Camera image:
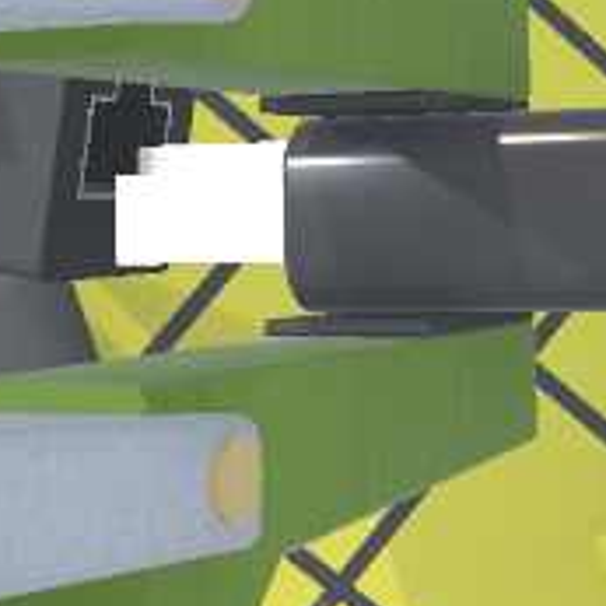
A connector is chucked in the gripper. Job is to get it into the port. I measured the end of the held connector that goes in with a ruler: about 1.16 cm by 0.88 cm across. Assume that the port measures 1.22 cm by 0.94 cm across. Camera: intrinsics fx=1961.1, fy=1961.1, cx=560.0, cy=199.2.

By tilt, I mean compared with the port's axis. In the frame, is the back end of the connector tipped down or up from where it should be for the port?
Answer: up
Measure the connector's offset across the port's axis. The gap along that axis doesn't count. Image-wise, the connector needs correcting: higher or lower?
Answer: Higher
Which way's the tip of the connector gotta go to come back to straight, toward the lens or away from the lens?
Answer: Toward
